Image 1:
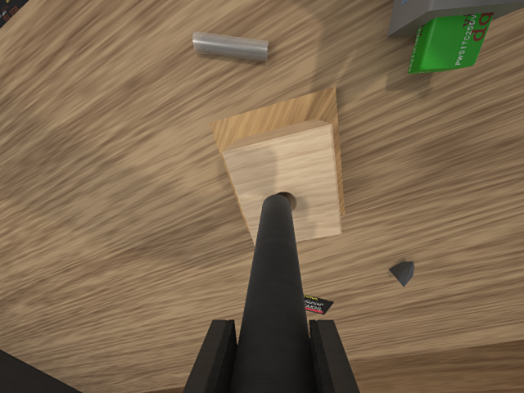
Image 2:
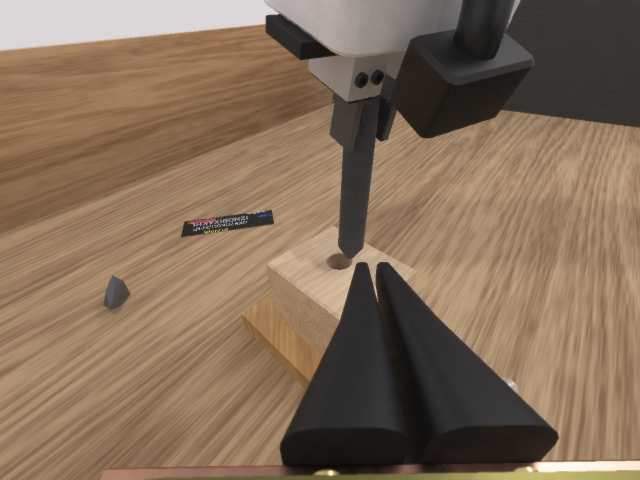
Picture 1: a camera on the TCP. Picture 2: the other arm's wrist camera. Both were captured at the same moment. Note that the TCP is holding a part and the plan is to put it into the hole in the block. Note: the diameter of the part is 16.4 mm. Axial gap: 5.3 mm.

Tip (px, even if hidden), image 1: (276, 200)
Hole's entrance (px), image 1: (283, 203)
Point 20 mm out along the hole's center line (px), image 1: (285, 220)
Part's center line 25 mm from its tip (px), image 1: (276, 221)
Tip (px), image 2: (349, 256)
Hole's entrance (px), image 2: (339, 260)
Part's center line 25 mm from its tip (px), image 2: (352, 225)
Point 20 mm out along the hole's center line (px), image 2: (339, 236)
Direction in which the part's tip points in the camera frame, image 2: [-0.02, 0.80, 0.60]
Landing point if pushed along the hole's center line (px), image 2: (349, 262)
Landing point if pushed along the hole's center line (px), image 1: (276, 196)
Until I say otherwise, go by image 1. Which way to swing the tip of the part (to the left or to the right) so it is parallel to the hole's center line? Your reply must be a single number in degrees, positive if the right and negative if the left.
-1.1
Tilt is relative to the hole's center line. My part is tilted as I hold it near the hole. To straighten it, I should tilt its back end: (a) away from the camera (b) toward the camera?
a
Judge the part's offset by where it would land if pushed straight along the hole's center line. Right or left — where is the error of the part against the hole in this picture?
Left
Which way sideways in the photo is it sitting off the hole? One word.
left
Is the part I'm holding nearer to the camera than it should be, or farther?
It's nearer than it should be.
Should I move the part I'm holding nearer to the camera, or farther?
I should move it farther.
